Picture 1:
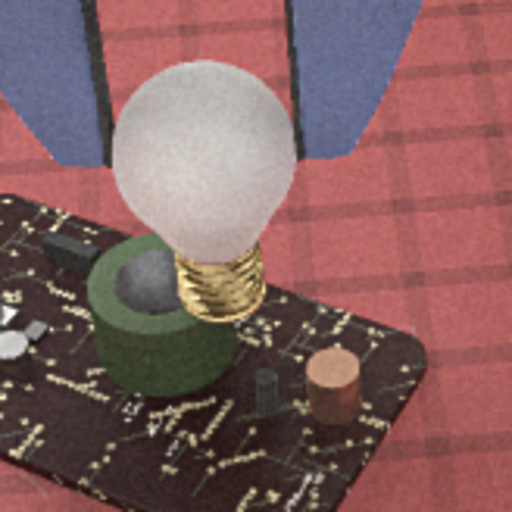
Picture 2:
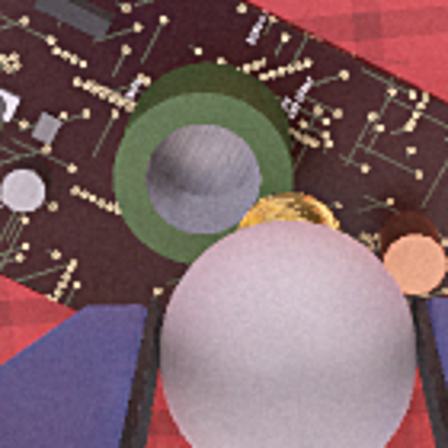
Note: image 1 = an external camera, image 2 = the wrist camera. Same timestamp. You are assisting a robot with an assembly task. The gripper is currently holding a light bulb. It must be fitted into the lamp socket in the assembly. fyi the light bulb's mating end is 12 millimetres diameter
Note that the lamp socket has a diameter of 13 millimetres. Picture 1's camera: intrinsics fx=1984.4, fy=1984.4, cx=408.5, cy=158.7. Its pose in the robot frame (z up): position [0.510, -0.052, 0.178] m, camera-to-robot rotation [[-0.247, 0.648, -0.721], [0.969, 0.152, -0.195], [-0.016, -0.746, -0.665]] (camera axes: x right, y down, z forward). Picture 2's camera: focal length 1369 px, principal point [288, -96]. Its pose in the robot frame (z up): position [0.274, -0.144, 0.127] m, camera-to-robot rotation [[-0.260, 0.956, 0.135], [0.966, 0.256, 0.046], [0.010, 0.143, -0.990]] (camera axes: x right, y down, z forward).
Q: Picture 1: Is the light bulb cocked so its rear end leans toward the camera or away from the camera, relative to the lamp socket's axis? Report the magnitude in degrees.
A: Toward, 0.4 degrees
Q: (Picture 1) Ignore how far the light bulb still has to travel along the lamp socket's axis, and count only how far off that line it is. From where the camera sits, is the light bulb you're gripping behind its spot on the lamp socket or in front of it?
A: In front
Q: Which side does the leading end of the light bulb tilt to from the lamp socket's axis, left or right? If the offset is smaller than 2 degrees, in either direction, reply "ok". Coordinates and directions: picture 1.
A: ok
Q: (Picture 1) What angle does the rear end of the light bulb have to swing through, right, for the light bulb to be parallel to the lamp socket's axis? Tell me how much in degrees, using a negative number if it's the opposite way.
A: 0.9
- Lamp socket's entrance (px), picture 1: [158, 281]
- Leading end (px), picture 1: [223, 294]
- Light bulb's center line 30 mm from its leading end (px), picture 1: [201, 132]
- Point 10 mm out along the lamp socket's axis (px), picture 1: [151, 230]
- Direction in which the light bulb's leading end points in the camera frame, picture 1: [0.03, 0.74, 0.67]
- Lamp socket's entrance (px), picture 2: [202, 179]
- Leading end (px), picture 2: [289, 239]
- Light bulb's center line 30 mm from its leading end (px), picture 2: [287, 371]
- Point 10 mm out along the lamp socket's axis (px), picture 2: [198, 211]
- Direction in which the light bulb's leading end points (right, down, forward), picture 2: [0.00, -0.15, 0.99]
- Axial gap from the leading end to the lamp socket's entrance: 3.2 mm
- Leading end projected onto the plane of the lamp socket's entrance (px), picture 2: [288, 229]
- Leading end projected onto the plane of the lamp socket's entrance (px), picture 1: [225, 310]
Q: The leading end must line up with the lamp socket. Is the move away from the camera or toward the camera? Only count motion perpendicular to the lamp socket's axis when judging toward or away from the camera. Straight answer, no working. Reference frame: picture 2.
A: Toward
